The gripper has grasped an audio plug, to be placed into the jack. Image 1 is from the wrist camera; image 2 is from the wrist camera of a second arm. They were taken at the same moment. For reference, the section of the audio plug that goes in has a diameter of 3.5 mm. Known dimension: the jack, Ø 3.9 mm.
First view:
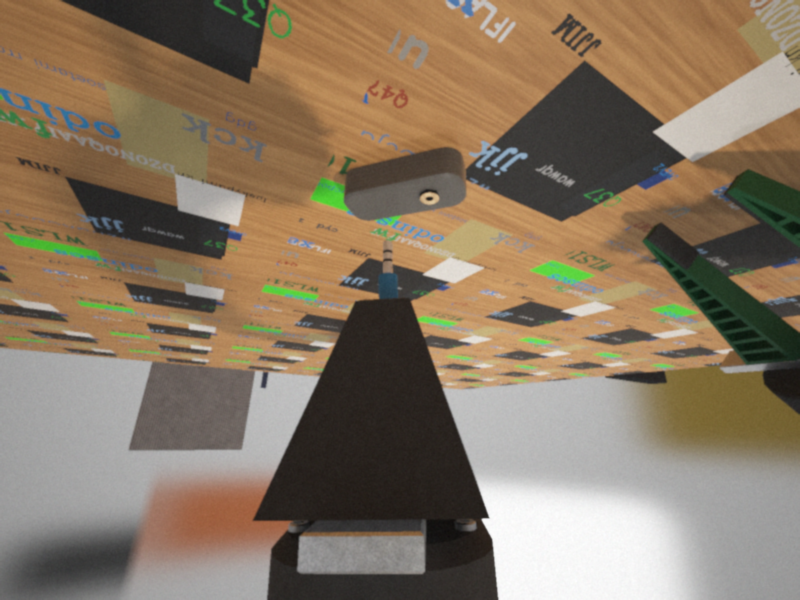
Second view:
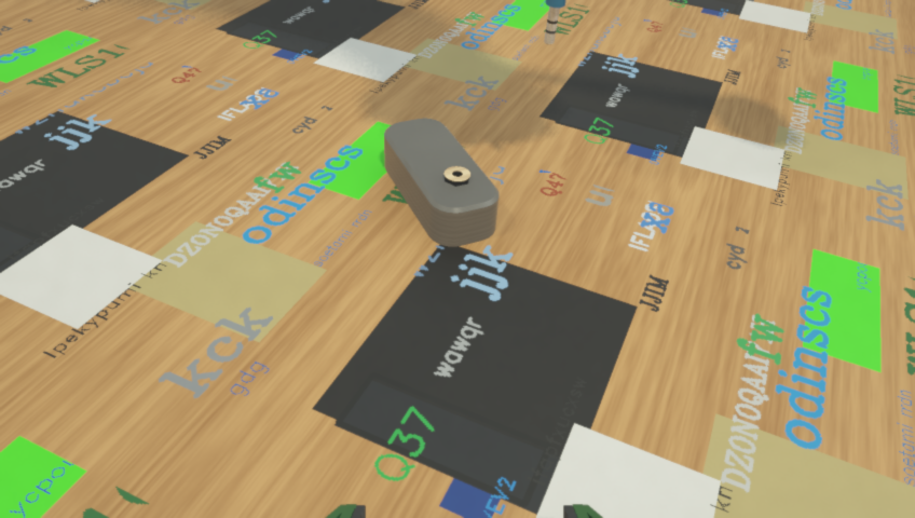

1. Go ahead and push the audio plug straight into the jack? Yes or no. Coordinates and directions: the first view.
No. Tilt the audio plug's rear end 3° left, pivoting on its tip. Shift the audio plug 17.4 mm right and 31.1 mm farther from the camera. Then slide it straight in.
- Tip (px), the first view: (387,241)
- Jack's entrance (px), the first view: (429,198)
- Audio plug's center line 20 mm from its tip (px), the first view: (388,292)
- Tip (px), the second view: (548,43)
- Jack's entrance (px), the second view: (457,173)
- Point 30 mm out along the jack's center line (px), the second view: (462,98)
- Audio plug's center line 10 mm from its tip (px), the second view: (553,15)
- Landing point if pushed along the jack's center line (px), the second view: (533,147)
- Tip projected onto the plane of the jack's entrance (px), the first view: (391,151)
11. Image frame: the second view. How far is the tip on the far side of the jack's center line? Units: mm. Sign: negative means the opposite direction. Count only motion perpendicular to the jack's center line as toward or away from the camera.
23.0
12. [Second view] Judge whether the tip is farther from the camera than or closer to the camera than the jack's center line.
Farther
